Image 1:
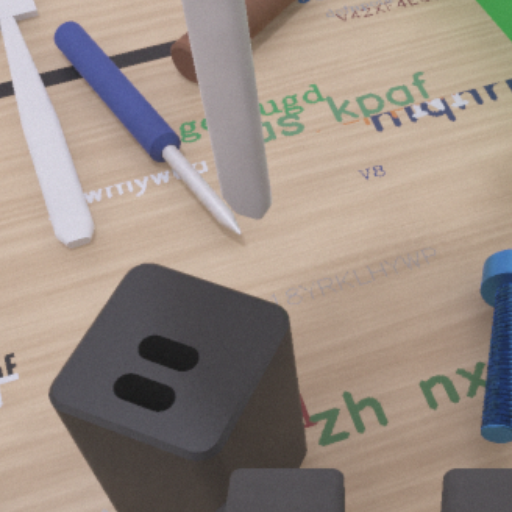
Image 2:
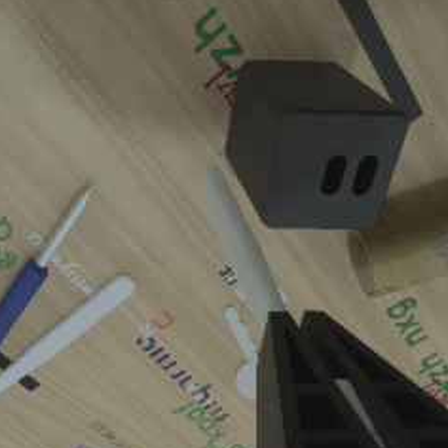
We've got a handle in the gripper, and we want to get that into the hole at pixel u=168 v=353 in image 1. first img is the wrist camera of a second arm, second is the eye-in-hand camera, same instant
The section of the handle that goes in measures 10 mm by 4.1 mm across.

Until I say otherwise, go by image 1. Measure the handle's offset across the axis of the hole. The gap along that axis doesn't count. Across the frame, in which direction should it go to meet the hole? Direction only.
left
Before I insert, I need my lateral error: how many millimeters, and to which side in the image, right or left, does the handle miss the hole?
20.0 mm, right
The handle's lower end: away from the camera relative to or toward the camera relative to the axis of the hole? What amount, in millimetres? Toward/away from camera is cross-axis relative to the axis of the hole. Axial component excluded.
Away, 27.0 mm
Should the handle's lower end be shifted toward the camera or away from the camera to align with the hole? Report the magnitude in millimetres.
Toward, 27.0 mm
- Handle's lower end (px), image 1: (249, 212)
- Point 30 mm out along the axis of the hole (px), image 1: (127, 237)
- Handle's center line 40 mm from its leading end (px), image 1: (218, 31)
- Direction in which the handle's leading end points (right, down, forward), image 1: [0.02, 0.51, 0.86]
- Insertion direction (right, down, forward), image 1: [0.02, 0.51, 0.86]
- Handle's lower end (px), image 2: (207, 177)
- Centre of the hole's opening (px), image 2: (334, 175)
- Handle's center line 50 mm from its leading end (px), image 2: (253, 275)
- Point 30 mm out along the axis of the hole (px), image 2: (378, 227)
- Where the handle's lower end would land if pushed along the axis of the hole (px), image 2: (207, 176)
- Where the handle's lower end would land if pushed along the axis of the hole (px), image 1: (249, 212)
